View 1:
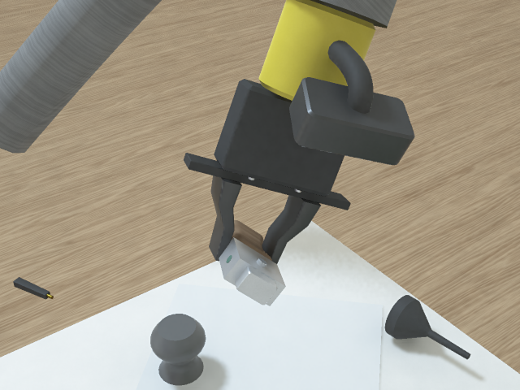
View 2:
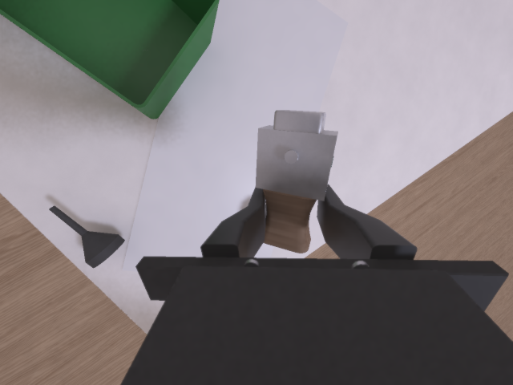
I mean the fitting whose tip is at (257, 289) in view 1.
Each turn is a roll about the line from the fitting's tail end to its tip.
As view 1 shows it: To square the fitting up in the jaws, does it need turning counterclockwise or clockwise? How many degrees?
17° counterclockwise
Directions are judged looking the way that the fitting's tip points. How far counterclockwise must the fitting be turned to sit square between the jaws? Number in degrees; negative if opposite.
-17
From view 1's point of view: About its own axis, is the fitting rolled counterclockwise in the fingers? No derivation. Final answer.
No
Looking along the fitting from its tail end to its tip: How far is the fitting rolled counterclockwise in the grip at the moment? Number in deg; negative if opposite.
17
